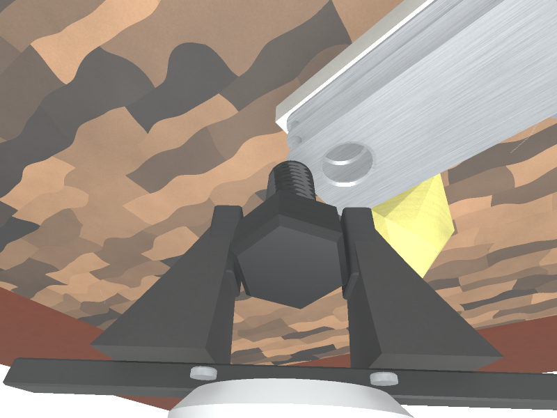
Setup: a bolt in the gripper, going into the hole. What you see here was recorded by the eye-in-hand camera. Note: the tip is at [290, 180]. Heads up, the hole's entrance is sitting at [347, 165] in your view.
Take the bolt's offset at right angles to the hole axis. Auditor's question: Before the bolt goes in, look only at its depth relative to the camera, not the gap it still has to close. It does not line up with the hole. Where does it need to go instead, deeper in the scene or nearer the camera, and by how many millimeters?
Nearer the camera, 0.8 mm
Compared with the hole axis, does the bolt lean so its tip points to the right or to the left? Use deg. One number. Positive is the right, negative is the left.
-1.6
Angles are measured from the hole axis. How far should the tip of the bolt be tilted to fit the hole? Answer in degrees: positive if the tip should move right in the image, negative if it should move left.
+1.6°
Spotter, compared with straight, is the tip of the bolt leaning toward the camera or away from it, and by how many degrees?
Away from the camera, 14.7°
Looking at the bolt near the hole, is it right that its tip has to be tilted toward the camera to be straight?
Yes
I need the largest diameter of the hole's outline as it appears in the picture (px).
51 px
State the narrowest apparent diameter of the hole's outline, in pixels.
38 px
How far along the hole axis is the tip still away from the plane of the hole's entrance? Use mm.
4.0 mm
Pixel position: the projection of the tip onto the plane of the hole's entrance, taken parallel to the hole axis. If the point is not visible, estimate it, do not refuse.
[290, 174]
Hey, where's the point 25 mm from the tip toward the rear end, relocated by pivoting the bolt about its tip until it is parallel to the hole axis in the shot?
[291, 223]
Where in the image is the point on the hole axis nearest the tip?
[348, 171]
